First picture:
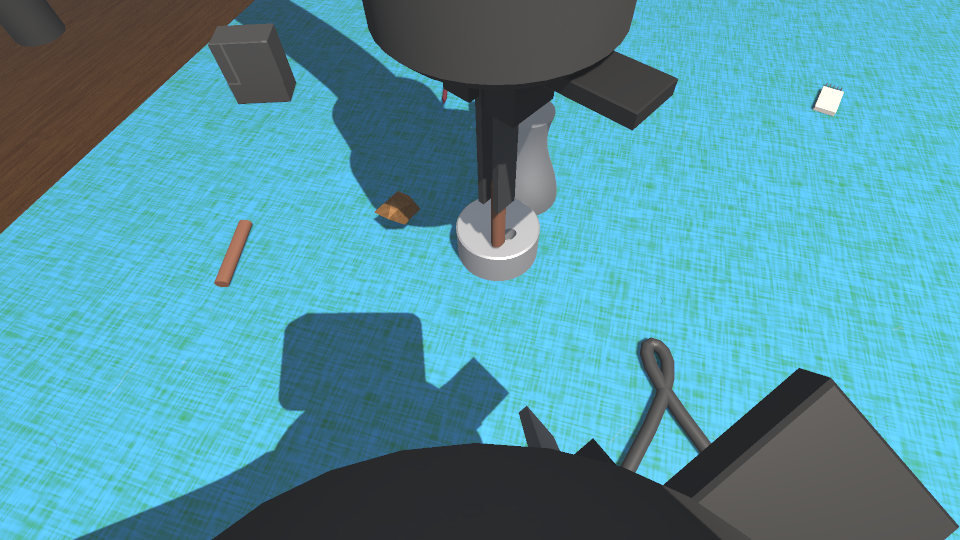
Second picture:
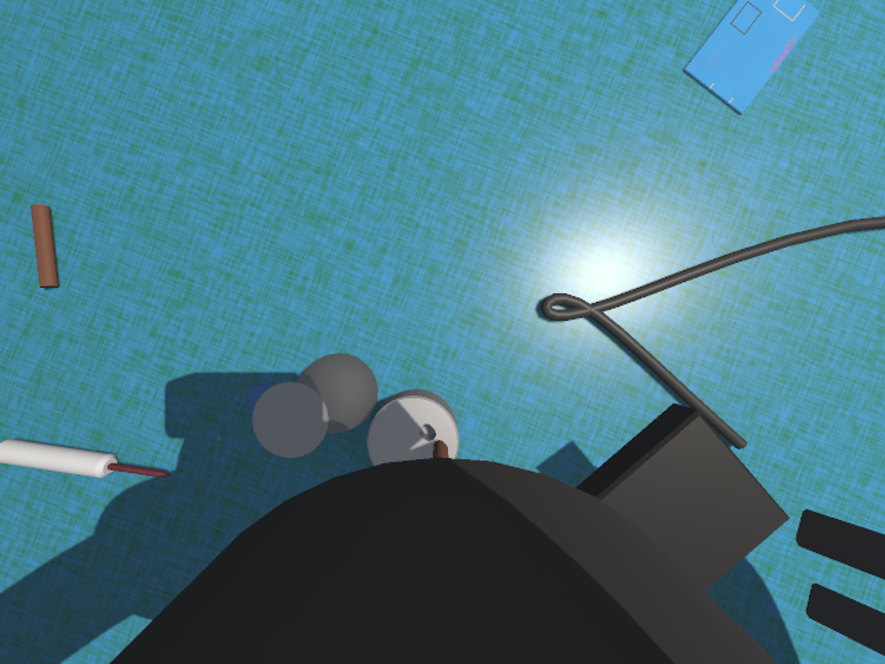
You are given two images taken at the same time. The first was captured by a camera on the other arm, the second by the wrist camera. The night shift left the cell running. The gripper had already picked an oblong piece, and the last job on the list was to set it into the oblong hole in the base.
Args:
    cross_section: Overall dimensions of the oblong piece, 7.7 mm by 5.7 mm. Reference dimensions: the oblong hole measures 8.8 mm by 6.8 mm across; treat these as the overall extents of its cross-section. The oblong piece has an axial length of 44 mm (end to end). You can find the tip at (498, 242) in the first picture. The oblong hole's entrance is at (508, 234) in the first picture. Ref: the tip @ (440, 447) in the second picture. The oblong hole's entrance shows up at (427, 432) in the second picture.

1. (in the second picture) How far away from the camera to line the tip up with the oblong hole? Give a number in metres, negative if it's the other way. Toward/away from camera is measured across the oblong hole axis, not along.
-0.0061
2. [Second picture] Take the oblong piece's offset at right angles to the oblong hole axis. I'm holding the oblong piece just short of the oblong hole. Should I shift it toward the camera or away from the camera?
I should shift it toward the camera.
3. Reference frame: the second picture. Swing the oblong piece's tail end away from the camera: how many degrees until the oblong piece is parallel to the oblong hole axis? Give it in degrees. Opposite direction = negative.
0
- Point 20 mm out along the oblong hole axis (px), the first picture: (509, 208)
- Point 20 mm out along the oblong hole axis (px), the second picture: (425, 446)
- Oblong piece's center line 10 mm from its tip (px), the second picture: (440, 455)
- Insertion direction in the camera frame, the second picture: [0.00, 0.00, 1.00]
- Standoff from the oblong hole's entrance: 0.0023 m
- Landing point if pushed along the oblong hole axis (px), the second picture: (440, 446)
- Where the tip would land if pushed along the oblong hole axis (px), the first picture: (497, 244)
